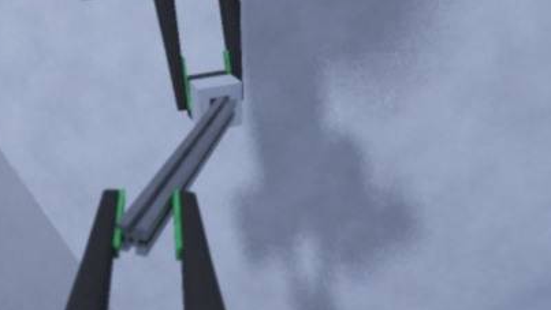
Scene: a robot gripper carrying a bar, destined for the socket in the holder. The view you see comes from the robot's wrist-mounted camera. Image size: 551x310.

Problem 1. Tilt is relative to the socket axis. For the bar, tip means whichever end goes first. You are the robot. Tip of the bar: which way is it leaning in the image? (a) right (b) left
a

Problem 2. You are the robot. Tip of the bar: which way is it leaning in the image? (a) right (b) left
a

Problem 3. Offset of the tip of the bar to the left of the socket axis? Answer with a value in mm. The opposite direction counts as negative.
0

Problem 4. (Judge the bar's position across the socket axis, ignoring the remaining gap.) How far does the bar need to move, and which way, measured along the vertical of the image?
3 mm toward the bottom

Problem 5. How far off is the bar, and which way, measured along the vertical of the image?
3 mm toward the top

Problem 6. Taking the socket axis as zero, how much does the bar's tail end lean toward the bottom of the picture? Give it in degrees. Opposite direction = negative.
4

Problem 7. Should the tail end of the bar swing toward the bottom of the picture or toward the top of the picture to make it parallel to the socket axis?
Up

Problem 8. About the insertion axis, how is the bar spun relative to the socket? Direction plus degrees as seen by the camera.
CW 8°

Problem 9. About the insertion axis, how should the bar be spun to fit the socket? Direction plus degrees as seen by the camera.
CCW 8°

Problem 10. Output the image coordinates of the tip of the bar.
(226, 107)

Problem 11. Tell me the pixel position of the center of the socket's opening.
(220, 107)

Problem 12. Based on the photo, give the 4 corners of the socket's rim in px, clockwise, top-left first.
(210, 99), (230, 96), (230, 115), (211, 118)

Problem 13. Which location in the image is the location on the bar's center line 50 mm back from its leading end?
(199, 144)

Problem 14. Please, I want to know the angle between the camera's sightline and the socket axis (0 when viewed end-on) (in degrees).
23°

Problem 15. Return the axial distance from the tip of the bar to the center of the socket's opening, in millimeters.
11 mm

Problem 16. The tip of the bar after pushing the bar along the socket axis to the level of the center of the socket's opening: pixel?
(220, 102)
